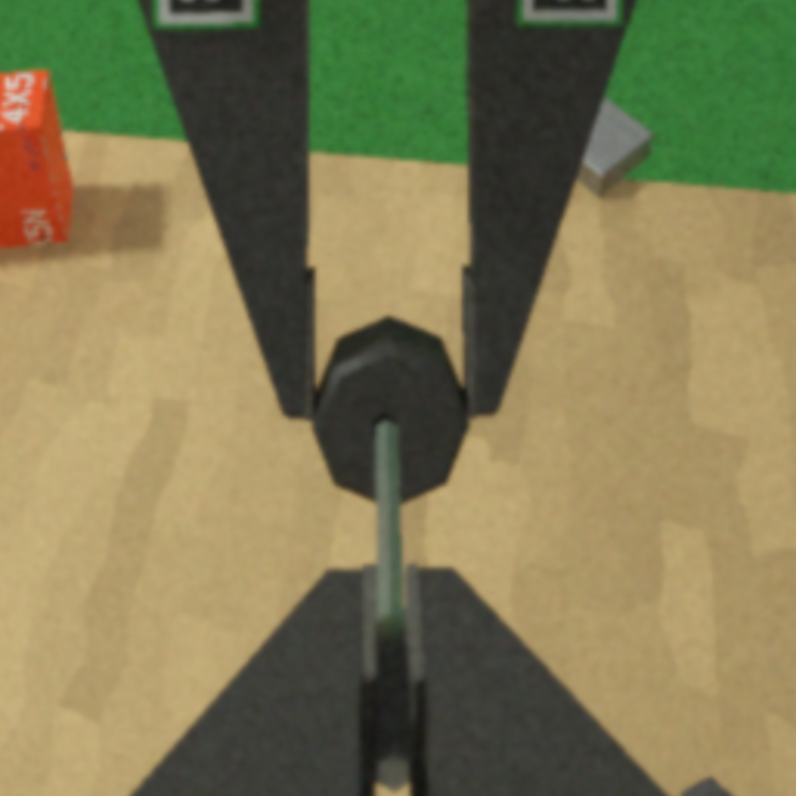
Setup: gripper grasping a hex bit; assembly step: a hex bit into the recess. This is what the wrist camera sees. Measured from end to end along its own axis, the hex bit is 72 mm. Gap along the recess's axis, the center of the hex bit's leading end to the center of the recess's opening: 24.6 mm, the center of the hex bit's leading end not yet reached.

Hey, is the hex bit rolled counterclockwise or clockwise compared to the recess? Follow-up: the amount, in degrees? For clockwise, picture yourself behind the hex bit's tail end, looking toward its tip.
Unclear from this view: probably between 5° clockwise and 29° counterclockwise. A closer look or another angle would help.

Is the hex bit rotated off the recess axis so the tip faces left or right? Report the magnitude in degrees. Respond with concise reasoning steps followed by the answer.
Tip at (386, 432)
50 mm back along its center line: (390, 628)
If it were straight, that would be at (390, 628)
The difference has a component of 0.0 px left
At about 10.02 px/mm, that's 0.0 / 10.02 = 0.0 mm
Its tail end leans asin(0.0 / 50) = 0° that way
So: 0°

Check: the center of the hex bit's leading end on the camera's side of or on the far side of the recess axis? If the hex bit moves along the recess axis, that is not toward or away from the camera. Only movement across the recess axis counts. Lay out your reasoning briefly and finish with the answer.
Tip at (386, 432), recess at (385, 428)
Gap along the axis ≈ 24.6 mm
Pushed straight in, it lands at (385, 370)
Its miss has a component of 58.3 px towards the camera
Scale that way ≈ 6.69 px/mm
Offset = 58.3 / 6.69 = 8.7 mm
So: camera's side

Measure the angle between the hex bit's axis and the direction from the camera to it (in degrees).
21°

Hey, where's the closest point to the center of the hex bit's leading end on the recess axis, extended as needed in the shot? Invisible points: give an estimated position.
(386, 498)
